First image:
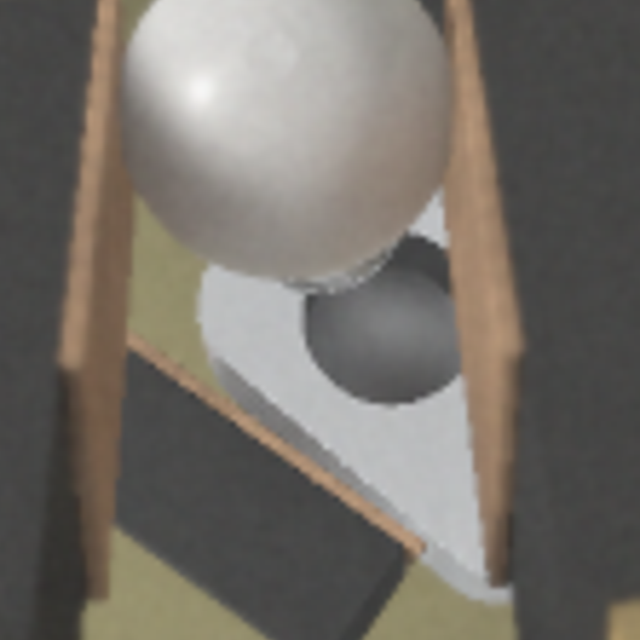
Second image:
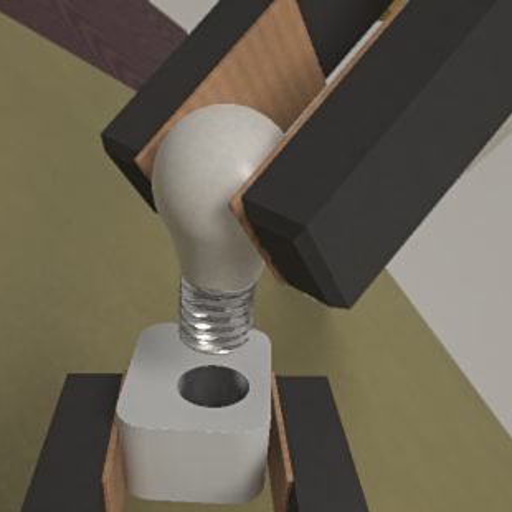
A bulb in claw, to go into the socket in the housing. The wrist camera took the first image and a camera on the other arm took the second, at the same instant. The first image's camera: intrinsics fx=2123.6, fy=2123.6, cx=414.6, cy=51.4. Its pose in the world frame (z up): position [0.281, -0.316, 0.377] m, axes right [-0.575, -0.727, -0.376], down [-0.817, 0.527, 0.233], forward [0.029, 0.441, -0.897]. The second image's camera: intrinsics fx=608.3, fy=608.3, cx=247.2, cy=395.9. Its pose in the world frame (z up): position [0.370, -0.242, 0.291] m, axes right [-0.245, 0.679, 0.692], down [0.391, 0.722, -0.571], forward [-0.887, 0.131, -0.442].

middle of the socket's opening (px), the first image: [390, 316]
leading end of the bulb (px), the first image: [320, 214]
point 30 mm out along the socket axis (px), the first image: [409, 220]
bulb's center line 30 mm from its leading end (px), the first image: [279, 83]
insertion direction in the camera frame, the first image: [-0.05, 0.32, 0.95]
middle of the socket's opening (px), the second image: [213, 385]
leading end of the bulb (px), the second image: [214, 335]
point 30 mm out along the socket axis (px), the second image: [216, 230]
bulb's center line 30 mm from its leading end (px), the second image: [229, 146]
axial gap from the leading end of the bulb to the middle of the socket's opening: 15 mm
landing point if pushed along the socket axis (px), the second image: [212, 408]
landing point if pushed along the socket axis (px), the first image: [318, 263]
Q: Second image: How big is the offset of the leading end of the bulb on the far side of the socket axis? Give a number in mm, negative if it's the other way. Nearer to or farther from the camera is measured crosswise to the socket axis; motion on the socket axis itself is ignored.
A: -7
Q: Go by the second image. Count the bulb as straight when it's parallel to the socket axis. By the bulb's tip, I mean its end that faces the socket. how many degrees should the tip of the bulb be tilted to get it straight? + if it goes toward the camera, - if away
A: +4.0°
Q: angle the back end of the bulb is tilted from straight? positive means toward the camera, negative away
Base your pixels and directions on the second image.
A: +4.0°
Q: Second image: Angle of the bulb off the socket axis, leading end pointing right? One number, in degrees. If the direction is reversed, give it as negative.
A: -2.9
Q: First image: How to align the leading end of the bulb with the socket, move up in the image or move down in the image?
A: down
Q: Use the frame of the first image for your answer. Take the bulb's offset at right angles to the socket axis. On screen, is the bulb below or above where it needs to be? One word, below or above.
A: above
